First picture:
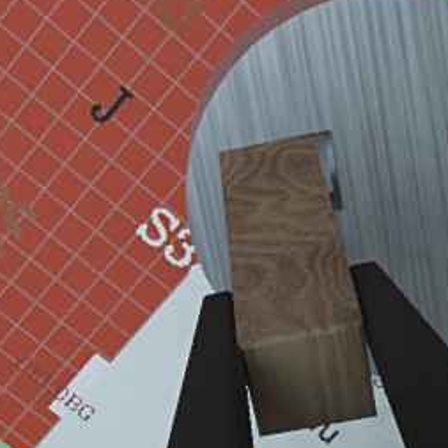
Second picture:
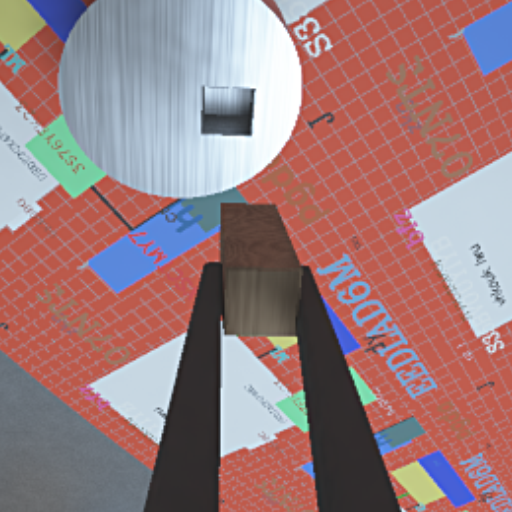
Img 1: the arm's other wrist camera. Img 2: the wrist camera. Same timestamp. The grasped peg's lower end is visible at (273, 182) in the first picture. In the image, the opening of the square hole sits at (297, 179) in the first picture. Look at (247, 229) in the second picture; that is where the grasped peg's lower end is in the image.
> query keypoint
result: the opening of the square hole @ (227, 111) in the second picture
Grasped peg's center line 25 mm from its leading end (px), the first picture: (285, 249)
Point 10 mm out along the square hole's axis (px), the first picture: (300, 188)
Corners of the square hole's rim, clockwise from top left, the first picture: (250, 148), (330, 132), (343, 210), (264, 225)
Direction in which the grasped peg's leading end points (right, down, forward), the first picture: [-0.02, -0.56, 0.83]
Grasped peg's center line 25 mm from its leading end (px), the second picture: (252, 253)
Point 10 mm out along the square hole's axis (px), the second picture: (227, 120)
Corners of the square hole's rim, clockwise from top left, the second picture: (203, 87), (254, 89), (251, 135), (202, 133)
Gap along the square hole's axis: 65.9 mm
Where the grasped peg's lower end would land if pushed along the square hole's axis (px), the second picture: (243, 146)
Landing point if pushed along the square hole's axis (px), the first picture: (257, 126)

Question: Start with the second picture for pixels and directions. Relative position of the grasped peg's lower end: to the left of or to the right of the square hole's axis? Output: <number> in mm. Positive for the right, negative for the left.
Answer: 6.4

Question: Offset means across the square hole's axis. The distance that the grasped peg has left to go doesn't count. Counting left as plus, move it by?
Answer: 6.4 mm

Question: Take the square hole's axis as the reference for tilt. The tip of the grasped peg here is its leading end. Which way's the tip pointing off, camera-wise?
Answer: Away from the camera.

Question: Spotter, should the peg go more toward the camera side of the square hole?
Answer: Yes

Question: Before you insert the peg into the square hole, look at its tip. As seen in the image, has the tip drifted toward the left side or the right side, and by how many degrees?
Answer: The left side, 2 degrees
